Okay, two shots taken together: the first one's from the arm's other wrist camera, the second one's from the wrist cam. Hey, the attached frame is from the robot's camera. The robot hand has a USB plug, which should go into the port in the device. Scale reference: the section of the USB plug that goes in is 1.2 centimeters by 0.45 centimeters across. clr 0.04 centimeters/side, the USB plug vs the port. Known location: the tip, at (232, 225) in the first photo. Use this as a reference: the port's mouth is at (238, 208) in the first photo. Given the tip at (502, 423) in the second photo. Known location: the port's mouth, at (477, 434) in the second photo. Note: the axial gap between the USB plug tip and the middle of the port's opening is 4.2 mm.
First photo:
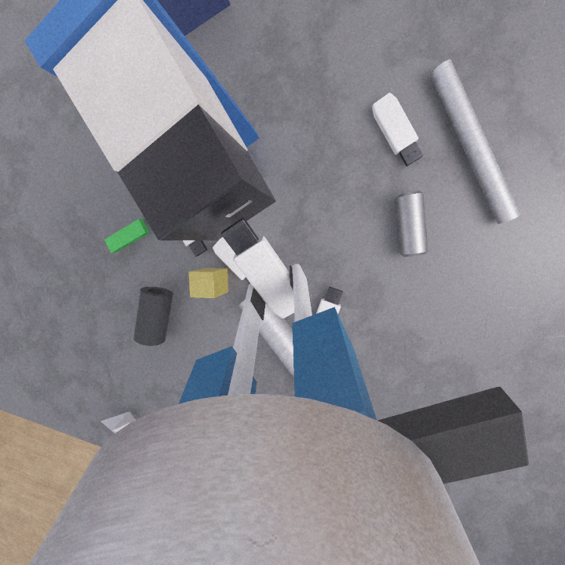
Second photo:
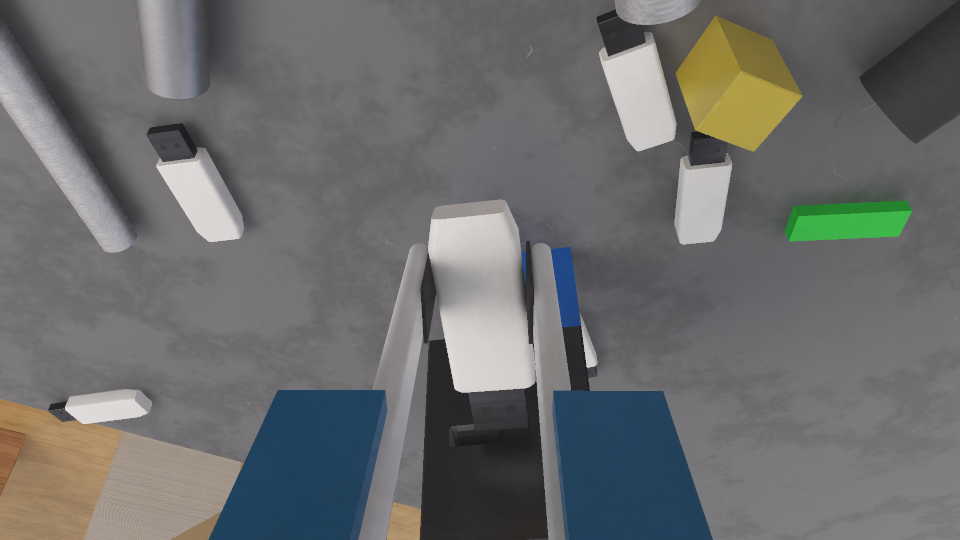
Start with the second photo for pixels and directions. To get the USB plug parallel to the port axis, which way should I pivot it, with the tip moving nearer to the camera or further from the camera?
further
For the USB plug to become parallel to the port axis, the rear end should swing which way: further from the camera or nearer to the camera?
nearer
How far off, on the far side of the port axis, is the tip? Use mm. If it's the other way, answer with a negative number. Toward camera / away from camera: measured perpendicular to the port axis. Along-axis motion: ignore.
-2
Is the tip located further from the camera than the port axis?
no
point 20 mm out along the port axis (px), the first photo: (262, 249)
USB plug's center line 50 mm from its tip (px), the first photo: (292, 307)
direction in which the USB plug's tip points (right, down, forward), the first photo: [-0.54, -0.75, -0.38]
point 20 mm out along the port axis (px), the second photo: (462, 385)
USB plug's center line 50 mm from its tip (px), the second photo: (469, 214)
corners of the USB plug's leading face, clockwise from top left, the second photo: (476, 418), (529, 415), (529, 428), (474, 432)
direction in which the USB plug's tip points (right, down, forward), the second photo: [0.14, 0.88, 0.46]
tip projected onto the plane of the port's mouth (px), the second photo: (504, 433)
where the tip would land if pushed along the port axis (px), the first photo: (227, 216)
